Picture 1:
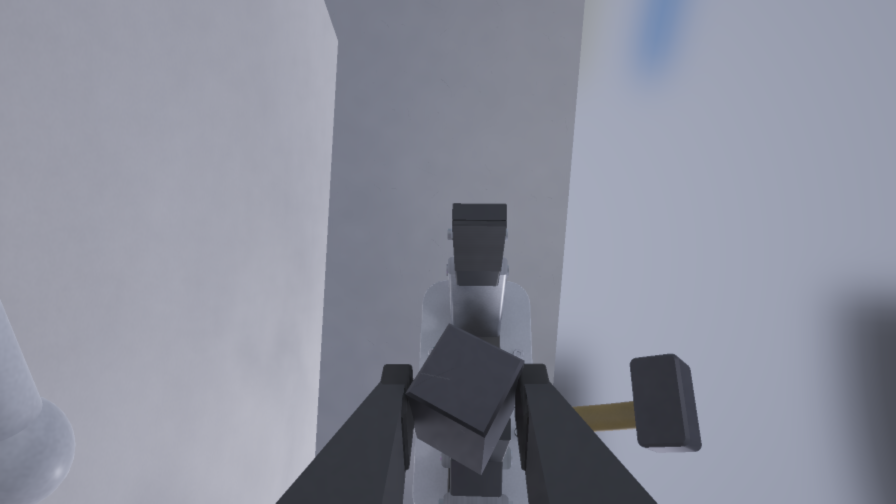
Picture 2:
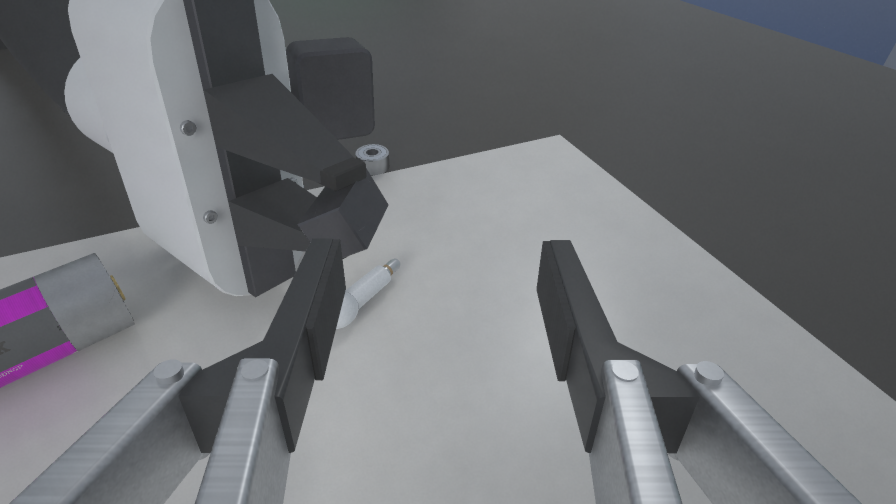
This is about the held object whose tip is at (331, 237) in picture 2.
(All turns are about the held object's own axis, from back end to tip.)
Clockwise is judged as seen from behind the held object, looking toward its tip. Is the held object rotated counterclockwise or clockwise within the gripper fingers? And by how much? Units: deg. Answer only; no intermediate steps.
29° clockwise
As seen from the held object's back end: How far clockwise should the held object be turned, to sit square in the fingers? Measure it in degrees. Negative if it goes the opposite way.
-29
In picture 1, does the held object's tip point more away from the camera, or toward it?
away
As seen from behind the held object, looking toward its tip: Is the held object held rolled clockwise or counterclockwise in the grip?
clockwise
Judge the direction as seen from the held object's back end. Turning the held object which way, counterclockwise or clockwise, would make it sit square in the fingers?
counterclockwise
